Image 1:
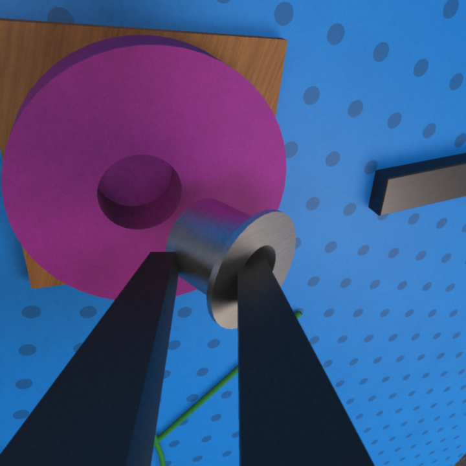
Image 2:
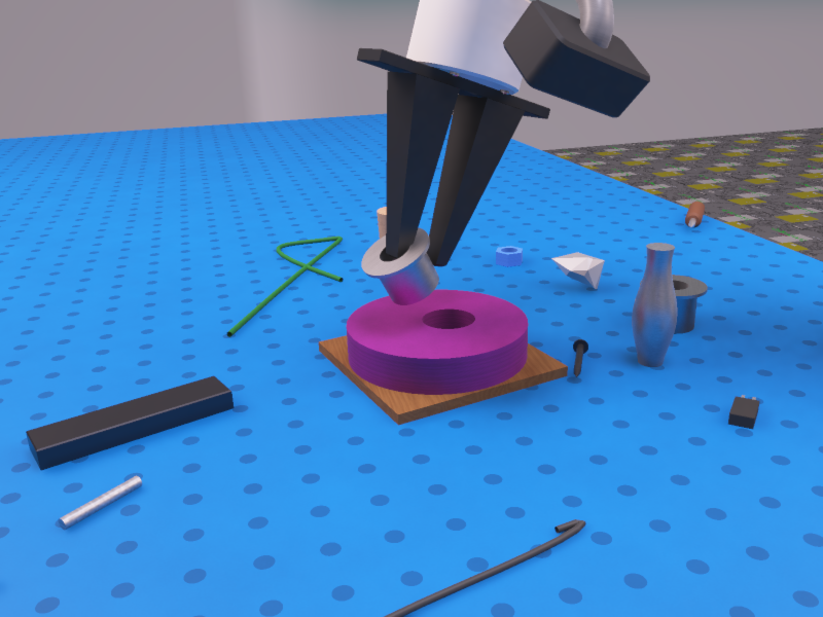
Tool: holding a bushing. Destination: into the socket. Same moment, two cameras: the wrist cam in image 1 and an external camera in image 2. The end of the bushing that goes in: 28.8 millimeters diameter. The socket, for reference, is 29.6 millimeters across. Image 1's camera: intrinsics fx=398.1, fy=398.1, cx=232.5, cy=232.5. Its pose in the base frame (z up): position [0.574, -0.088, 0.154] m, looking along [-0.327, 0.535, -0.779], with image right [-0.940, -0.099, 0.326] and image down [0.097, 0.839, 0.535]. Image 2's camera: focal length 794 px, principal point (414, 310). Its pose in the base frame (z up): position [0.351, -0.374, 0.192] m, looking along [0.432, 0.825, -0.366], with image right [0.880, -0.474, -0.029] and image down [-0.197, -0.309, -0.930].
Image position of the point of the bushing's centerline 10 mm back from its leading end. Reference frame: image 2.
(407, 273)

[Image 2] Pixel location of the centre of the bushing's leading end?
(414, 287)

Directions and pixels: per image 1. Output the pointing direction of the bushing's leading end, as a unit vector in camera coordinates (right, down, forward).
[-0.73, -0.38, 0.57]

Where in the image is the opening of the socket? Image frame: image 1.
(141, 194)

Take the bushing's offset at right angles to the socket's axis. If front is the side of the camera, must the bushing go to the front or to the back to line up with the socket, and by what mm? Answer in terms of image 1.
To the front, 13.0 mm.

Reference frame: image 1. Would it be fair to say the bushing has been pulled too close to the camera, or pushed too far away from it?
pushed

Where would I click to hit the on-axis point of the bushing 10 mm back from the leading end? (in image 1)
(219, 250)

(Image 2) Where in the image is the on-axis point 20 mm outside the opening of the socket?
(448, 284)

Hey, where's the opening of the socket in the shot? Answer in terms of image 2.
(448, 318)

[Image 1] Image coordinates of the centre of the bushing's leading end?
(198, 238)

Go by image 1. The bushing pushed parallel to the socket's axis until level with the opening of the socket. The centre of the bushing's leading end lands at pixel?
(185, 210)

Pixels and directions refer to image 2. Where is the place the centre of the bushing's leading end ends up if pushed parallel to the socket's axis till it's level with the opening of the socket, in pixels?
(415, 320)

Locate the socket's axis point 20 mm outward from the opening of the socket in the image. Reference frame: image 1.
(150, 223)

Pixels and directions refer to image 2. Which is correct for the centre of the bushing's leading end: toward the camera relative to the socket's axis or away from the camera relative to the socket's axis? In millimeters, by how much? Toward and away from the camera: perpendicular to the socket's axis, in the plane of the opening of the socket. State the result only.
Toward, 0.9 mm
